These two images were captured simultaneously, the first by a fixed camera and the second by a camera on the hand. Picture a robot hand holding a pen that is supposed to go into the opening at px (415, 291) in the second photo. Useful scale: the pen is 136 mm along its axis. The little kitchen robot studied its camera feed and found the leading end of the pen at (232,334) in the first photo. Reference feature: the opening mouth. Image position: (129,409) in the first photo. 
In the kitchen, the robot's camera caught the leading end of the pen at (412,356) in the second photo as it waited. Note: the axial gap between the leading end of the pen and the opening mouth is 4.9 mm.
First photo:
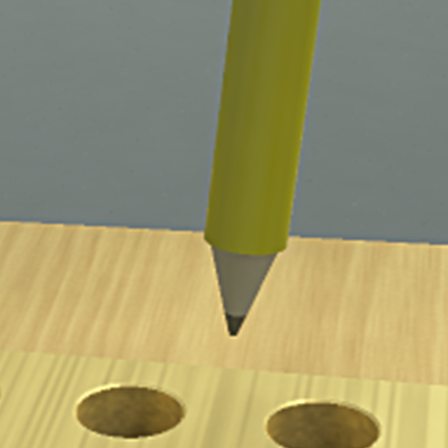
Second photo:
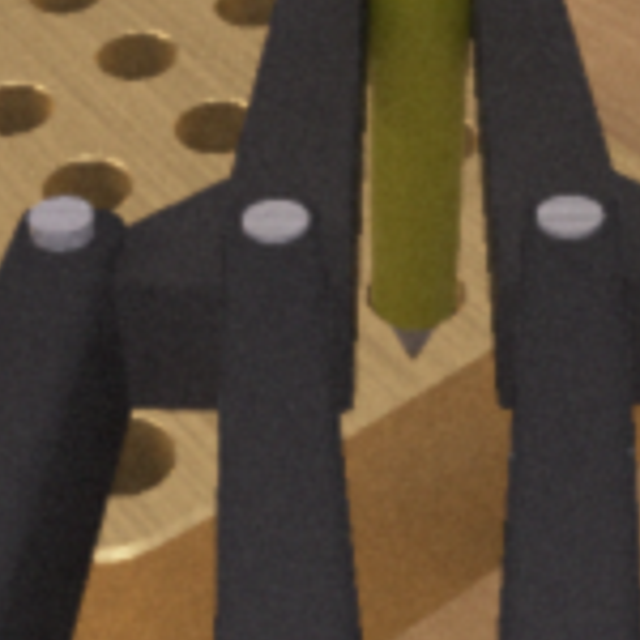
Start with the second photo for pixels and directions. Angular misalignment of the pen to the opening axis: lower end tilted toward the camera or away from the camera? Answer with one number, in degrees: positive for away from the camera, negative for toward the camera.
+8
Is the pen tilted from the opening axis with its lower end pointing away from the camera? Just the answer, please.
Yes
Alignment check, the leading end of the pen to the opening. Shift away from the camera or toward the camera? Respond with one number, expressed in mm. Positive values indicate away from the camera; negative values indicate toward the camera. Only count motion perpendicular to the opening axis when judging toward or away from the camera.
+16
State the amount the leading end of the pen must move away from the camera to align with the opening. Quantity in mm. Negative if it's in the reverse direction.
+16
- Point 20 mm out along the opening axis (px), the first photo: (129,261)
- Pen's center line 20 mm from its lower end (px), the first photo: (252,181)
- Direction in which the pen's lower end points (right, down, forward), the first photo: [-0.05, 0.92, 0.38]
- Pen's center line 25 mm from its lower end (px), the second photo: (415,229)
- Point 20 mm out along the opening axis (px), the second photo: (415,178)
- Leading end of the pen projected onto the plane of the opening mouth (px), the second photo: (413,382)
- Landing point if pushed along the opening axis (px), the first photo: (231,369)
